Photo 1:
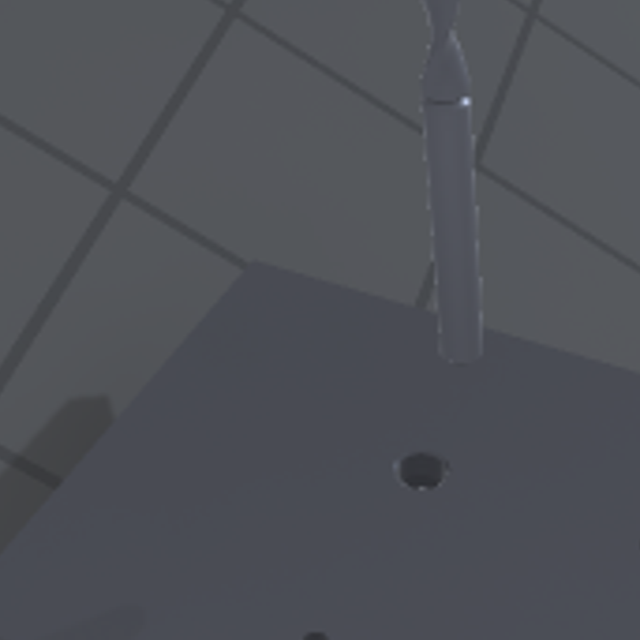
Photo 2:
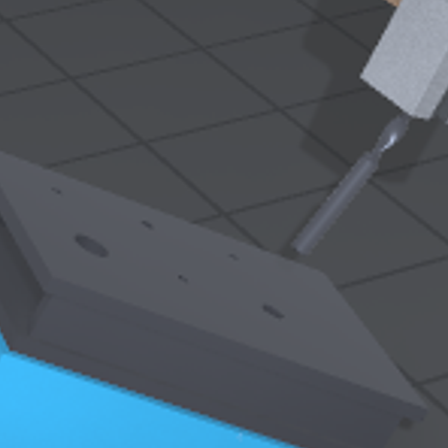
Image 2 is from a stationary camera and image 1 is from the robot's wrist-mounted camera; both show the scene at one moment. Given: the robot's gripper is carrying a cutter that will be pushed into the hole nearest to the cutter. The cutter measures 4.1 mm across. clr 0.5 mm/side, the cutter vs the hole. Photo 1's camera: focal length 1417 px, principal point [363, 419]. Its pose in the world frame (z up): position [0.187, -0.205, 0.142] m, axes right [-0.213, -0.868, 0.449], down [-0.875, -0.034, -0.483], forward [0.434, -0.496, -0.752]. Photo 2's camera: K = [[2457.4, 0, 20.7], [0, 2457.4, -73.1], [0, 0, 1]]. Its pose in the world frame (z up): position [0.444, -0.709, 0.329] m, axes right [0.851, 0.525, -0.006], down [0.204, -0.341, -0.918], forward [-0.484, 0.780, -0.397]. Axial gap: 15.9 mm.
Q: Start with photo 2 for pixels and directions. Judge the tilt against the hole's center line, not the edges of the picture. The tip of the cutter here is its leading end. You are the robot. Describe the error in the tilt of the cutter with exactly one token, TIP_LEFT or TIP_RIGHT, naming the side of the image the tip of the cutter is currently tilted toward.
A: TIP_LEFT

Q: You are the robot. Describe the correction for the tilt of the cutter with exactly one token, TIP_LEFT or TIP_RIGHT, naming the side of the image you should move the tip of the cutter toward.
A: TIP_RIGHT

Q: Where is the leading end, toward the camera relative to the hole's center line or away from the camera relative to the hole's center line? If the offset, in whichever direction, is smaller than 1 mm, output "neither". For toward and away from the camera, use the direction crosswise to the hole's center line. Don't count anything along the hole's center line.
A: toward

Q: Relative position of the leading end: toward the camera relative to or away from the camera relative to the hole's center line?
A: toward

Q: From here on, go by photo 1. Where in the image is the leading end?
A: [462, 354]

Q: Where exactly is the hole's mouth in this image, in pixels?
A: [421, 468]

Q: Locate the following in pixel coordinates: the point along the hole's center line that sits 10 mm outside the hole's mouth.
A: [424, 397]

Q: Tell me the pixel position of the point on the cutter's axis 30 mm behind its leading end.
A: [443, 55]

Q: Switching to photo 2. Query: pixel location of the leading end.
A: [298, 250]

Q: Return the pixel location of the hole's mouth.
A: [272, 311]

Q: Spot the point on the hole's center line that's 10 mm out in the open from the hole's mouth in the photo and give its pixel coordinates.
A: [294, 274]

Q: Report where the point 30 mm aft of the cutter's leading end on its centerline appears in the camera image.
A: [382, 145]

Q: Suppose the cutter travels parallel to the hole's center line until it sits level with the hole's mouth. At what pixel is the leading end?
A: [263, 309]

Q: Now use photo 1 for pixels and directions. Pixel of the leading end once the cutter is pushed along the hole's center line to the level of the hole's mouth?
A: [454, 471]

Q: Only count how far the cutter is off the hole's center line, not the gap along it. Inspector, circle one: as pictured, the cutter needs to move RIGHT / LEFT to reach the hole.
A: Left
